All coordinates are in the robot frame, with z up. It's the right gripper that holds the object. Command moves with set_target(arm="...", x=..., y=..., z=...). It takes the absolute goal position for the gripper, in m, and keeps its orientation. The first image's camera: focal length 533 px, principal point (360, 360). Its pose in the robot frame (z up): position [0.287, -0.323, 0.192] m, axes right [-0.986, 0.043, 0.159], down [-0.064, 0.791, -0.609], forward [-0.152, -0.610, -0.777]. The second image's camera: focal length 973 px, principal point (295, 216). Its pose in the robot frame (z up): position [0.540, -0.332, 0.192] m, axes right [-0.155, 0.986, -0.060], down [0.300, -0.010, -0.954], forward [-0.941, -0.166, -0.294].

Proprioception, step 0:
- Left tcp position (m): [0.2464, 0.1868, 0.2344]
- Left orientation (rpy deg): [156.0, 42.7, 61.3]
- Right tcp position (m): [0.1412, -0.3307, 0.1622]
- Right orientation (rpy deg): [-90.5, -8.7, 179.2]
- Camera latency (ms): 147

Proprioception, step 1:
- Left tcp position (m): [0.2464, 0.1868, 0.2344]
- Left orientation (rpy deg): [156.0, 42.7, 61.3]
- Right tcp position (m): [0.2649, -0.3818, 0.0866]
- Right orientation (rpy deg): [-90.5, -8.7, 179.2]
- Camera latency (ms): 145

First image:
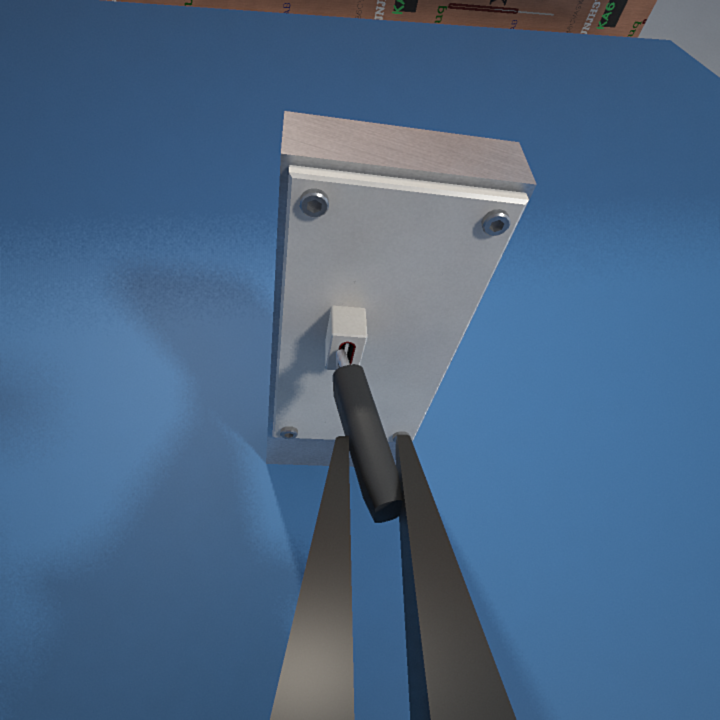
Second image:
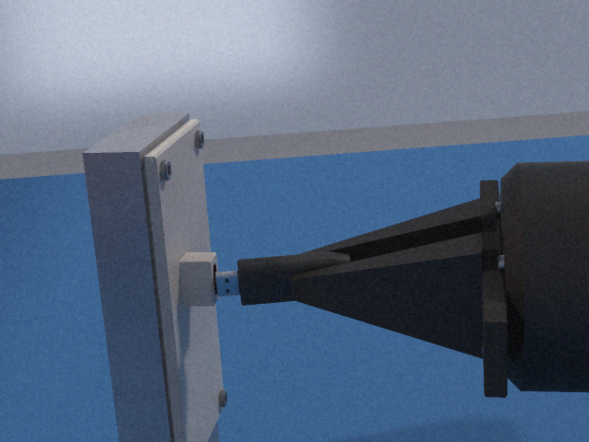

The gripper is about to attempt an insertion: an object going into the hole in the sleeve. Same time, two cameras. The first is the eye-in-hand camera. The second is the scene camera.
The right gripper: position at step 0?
[0.1412, -0.3307, 0.1622]
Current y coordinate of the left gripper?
0.1868
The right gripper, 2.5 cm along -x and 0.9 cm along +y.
set_target(arm="right", x=0.2399, y=-0.3728, z=0.0866)
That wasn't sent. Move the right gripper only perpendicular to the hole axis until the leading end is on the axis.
set_target(arm="right", x=0.2638, y=-0.3818, z=0.0880)
